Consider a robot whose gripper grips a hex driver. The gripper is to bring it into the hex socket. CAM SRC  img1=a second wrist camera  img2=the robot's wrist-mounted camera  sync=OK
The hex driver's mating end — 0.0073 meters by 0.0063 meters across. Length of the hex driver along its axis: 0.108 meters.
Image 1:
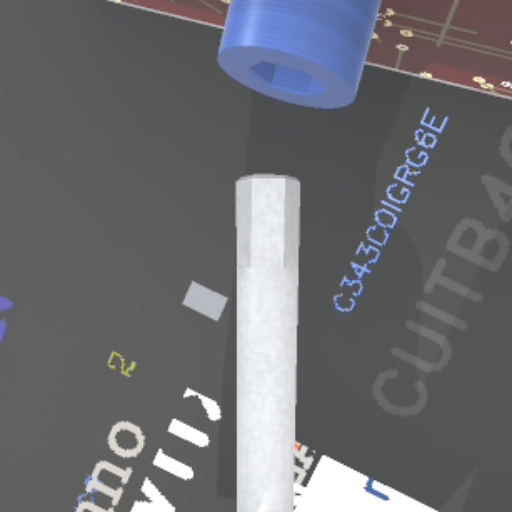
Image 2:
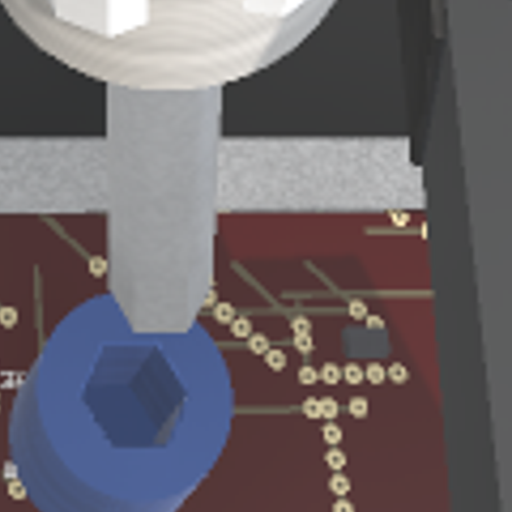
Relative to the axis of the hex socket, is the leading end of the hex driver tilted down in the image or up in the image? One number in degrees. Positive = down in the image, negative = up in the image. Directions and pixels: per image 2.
+3

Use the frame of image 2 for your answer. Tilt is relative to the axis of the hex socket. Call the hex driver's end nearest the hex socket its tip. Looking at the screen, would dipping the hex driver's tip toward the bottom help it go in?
No

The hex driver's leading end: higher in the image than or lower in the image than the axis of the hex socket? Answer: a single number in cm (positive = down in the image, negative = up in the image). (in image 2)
-0.40

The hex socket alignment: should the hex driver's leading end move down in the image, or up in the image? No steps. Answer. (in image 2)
Down

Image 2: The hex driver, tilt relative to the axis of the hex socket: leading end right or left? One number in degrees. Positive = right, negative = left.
+14
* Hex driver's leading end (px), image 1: [268, 177]
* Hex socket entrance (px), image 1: [286, 79]
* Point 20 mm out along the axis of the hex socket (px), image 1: [239, 268]
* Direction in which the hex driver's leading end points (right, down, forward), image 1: [0.01, -0.97, -0.24]
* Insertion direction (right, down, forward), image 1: [0.26, -0.95, -0.18]
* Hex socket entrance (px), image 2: [135, 393]
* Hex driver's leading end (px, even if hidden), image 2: [160, 291]
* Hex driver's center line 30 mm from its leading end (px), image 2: [164, 84]
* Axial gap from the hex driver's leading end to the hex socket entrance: 0.93 cm
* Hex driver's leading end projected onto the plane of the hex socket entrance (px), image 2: [129, 338]
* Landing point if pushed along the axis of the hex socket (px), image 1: [289, 93]

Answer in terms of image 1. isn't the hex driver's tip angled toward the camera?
yes

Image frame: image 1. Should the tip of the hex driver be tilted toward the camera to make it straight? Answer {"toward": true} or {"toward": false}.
{"toward": false}
